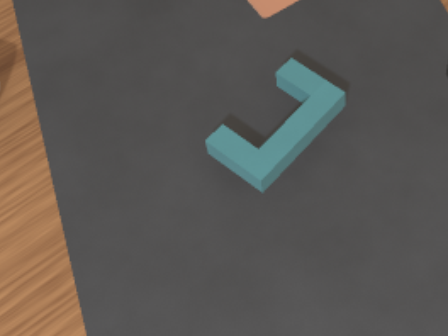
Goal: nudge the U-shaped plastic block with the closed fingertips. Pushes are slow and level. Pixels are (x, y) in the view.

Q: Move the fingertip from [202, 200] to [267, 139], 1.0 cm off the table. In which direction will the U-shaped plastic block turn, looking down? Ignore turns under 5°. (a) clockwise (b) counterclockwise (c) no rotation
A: c
